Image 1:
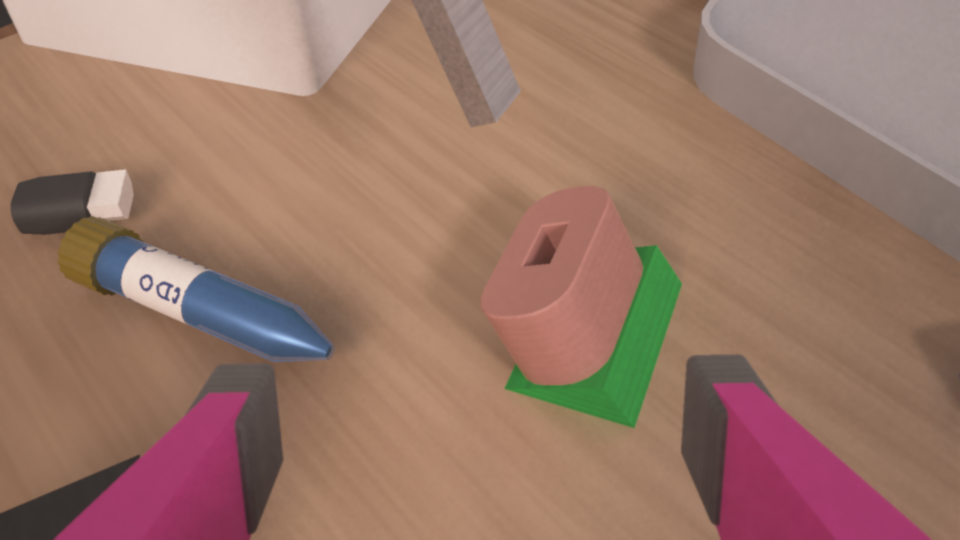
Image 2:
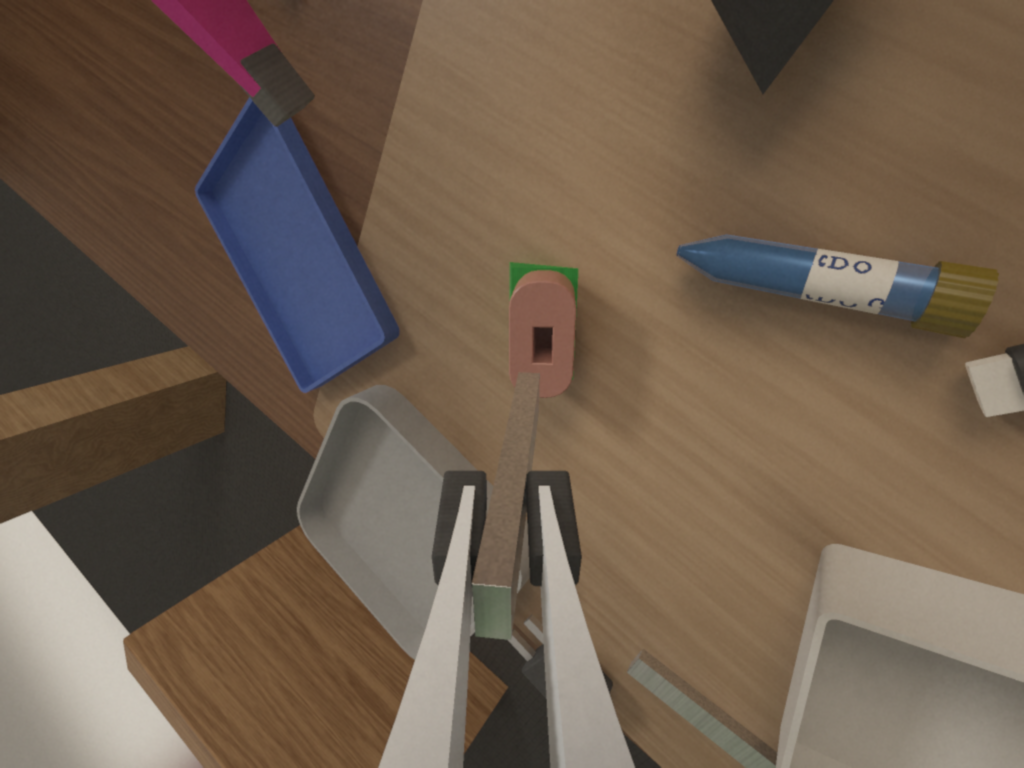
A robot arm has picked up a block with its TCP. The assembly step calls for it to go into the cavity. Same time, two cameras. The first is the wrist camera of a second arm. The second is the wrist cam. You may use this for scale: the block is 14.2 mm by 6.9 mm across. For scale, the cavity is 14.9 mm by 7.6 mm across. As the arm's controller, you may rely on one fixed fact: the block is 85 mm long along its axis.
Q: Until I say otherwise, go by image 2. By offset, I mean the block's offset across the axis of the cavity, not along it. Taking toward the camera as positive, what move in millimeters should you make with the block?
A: 4.3 mm
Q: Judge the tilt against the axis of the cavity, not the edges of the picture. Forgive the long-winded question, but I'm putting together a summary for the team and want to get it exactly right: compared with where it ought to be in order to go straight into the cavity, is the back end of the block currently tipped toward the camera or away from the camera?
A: Away
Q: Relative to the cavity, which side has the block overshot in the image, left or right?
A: Left
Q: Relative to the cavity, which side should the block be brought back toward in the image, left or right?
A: Right
